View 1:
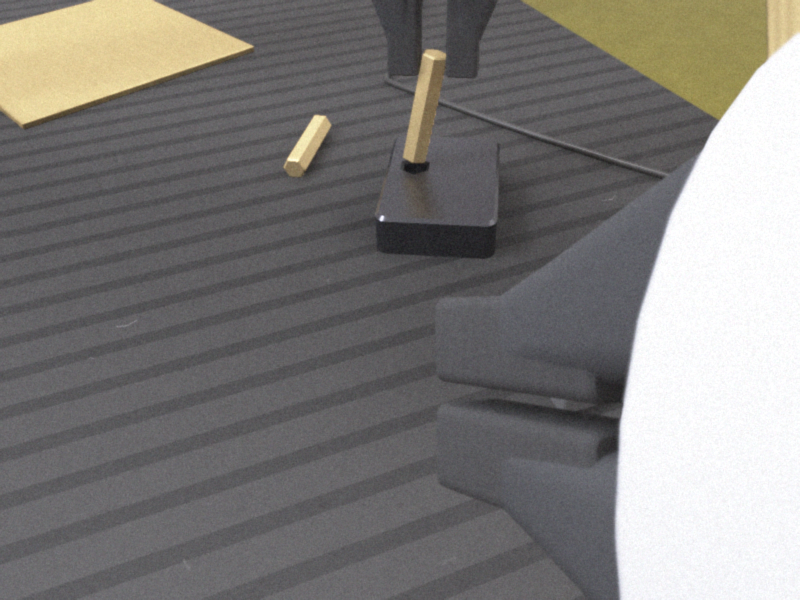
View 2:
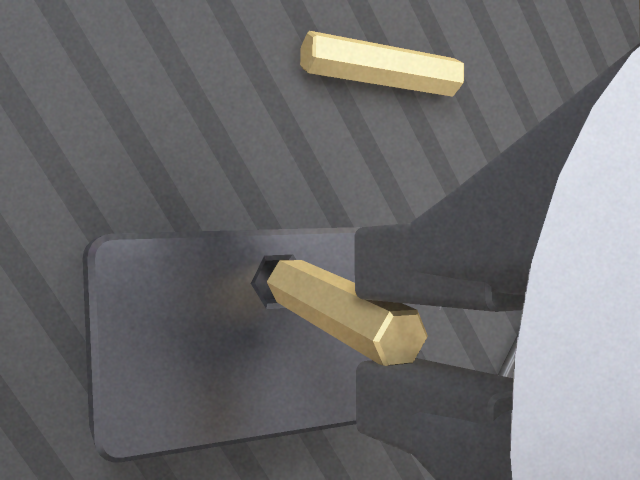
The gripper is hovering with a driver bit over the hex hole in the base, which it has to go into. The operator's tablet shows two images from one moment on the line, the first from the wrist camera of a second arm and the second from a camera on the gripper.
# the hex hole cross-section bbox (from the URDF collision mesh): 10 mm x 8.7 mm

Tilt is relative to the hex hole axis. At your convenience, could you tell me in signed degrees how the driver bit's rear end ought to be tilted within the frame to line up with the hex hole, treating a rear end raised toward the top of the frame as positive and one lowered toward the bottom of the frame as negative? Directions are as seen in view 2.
+10°

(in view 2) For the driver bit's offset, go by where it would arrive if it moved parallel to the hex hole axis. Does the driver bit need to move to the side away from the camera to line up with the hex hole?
No

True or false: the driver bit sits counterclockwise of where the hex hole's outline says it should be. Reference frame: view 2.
False.

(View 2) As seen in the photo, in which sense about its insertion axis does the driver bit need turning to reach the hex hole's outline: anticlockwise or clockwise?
anticlockwise

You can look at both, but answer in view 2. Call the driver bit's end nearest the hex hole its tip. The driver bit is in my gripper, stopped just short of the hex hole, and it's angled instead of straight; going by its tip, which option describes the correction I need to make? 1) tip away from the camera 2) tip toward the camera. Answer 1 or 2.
1
